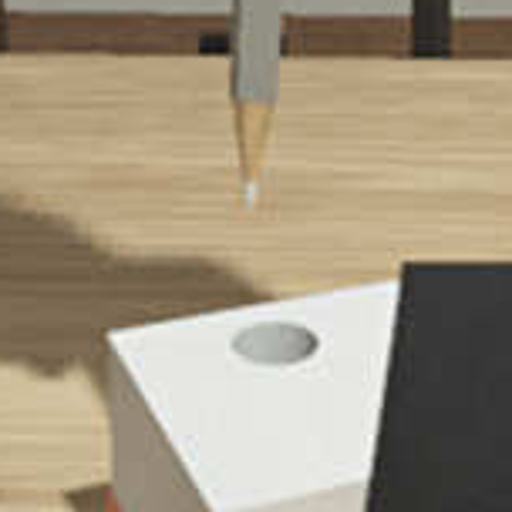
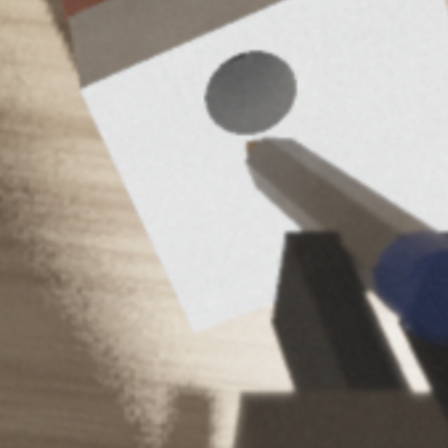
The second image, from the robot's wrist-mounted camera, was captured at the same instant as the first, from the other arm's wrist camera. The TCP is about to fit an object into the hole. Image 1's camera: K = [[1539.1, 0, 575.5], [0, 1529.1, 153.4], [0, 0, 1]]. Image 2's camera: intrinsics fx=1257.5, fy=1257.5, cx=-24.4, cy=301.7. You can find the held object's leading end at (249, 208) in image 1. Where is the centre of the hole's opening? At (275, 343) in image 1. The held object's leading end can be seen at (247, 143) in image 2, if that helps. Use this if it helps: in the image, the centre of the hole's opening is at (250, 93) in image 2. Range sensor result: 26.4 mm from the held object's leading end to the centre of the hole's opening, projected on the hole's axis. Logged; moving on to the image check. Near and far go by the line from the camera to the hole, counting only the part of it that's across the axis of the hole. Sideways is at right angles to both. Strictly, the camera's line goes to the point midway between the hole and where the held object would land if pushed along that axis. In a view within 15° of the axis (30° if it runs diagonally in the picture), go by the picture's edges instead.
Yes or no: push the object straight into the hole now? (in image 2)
No. Swing the object's back end 7.2° to the left and 16.7° away from the viewer, pivoting on its leading end. Move the object 3.6 mm to the right and 5.6 mm away from the viewer. Then guide it straight in.
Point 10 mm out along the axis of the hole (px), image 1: (277, 296)
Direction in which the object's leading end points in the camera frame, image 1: [-0.06, 0.99, 0.10]
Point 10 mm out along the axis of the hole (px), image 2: (261, 118)
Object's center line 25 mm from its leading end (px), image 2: (281, 169)
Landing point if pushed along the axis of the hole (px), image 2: (221, 76)
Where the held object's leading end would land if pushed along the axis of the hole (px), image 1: (246, 332)
